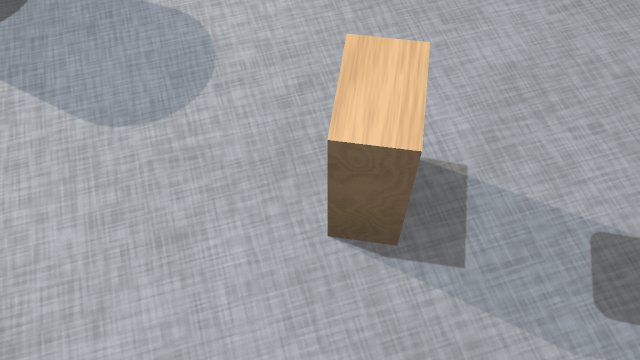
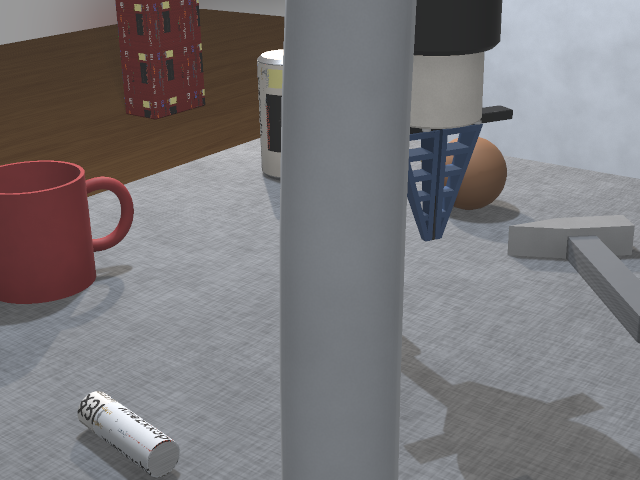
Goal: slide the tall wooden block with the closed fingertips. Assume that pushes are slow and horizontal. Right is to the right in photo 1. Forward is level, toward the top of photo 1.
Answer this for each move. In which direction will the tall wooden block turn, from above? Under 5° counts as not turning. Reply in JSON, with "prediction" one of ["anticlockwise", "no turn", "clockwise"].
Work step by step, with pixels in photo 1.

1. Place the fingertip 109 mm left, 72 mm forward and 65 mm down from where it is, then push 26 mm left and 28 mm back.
Center of mass: [374, 148]
Path: [443, 90] to [390, 142]
Looking along the push, its line passes 5 mm right of the center of mass.
The fingertip meets that side 34° from head-on, so it slides along it, and the force ends up near the center of mass.
Answer: {"prediction": "no turn"}
